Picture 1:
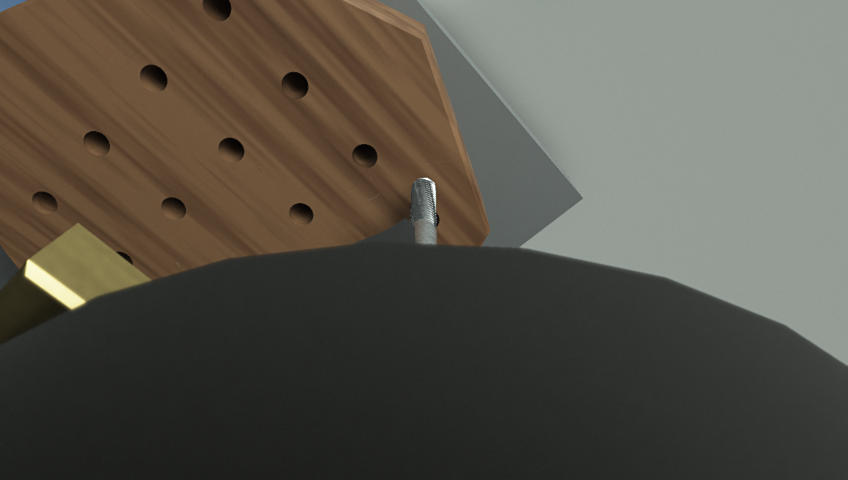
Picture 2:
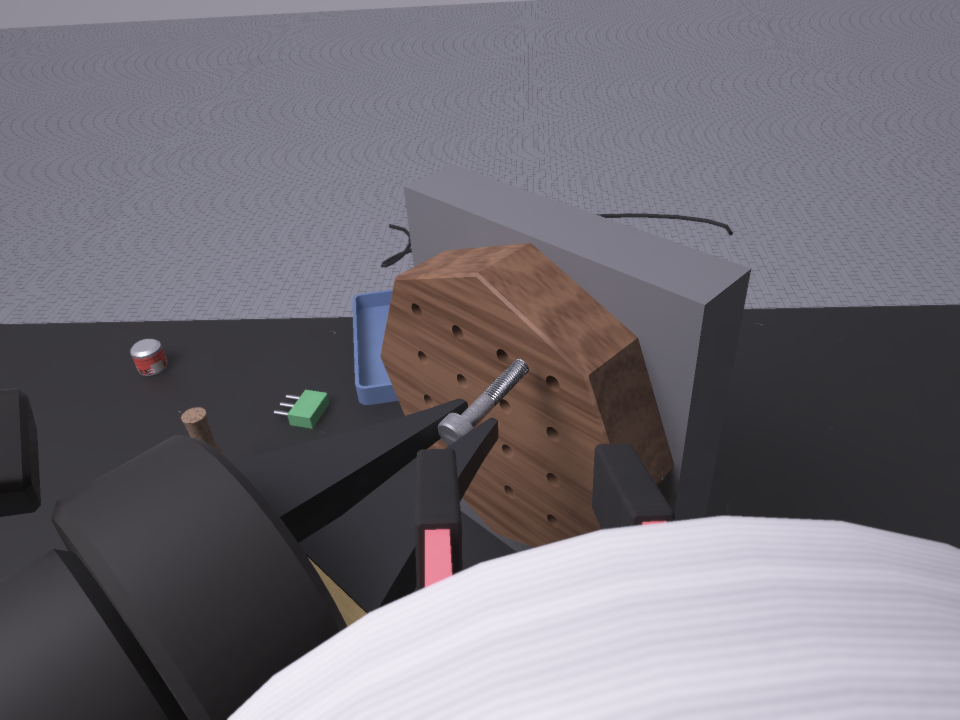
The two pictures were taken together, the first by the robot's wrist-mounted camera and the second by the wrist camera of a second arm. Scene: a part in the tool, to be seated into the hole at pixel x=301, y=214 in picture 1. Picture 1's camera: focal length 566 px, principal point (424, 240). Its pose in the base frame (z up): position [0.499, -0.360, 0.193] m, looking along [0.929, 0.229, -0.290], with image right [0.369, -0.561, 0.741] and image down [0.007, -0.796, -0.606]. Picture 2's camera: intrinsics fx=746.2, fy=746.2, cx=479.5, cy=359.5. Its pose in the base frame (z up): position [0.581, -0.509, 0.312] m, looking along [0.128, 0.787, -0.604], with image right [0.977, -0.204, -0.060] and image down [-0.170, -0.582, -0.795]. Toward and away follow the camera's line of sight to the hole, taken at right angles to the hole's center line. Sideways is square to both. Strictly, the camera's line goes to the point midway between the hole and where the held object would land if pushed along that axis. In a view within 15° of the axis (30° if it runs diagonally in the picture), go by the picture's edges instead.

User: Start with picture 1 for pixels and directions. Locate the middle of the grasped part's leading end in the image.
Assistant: (423, 187)

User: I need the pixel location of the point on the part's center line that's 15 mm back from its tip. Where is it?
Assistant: (422, 221)

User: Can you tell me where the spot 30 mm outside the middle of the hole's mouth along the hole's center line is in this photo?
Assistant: (273, 270)

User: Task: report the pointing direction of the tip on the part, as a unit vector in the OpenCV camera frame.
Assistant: [0.01, -0.57, 0.82]

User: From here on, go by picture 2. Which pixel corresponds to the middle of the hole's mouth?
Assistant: (505, 406)

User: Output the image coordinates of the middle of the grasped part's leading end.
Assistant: (522, 365)

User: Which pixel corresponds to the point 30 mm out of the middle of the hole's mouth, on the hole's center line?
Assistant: (446, 449)

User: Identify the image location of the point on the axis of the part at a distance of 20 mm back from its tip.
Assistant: (485, 403)

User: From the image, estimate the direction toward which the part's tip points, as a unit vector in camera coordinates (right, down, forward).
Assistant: [0.61, -0.59, 0.53]

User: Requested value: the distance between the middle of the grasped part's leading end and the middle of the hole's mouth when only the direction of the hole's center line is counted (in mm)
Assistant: 5

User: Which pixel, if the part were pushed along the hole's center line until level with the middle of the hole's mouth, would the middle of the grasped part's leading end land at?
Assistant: (533, 357)

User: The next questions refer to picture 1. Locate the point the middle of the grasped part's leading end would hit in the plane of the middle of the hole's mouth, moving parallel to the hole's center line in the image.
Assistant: (423, 180)

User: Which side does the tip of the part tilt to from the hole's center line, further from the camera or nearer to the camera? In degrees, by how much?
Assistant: 9° nearer

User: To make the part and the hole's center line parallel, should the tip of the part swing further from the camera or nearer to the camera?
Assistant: Further

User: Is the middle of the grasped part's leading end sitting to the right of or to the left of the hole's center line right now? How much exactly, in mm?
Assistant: 27 mm right

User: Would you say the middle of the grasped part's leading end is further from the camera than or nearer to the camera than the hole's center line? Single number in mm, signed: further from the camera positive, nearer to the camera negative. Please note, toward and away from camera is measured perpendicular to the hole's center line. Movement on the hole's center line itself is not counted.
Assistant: -18

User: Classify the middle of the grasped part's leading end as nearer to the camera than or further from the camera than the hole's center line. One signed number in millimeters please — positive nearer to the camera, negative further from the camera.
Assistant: 18

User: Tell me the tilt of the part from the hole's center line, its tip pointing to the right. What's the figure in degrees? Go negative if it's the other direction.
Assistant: -2

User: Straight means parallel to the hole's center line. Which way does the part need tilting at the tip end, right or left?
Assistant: Right
